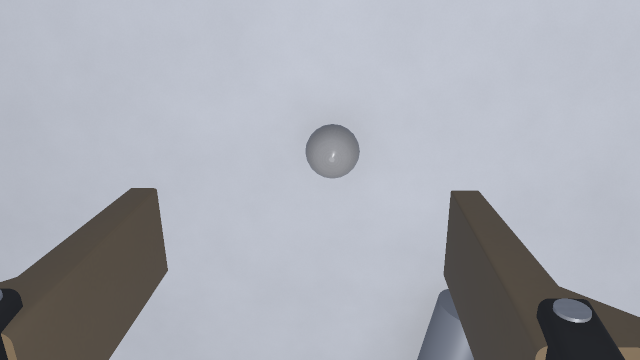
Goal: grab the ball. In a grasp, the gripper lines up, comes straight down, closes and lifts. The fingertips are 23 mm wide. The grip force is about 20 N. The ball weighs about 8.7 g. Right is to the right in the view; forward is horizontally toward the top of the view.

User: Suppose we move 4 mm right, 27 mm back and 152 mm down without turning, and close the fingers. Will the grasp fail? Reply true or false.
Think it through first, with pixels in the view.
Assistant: Open fingertips: (271, 153) and (395, 154)
Their height above the table: 18 mm
Way in: clear.
The fingers overlap it by 12 mm from their tips.
Width at the pads: 29 mm
Once gripped, the pads press on it about 10° from head-on.
Weight: about 8.7 g
Center of mass: (332, 151), 1 mm horizontally from the middle of where it's gripped
The pads can hold that.
Answer: false
